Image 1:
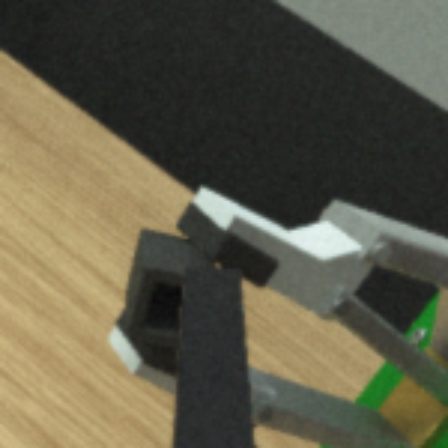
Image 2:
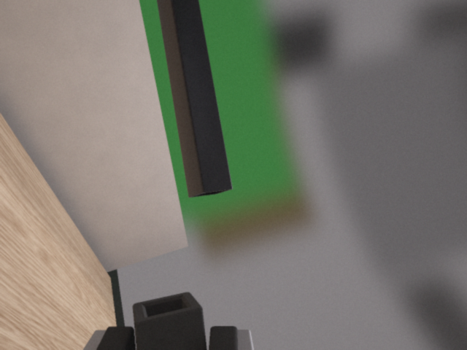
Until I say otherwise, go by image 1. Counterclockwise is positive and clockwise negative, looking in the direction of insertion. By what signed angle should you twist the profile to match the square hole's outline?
-14°
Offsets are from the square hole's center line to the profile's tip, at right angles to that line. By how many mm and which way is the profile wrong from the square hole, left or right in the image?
7.8 mm right
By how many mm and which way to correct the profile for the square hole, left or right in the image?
7.8 mm left
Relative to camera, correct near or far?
Far
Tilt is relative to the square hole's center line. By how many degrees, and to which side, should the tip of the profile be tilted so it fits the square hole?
5° to the left
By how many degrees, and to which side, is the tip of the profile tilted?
5° to the right
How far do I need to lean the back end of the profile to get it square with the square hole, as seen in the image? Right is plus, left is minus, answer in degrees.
5°
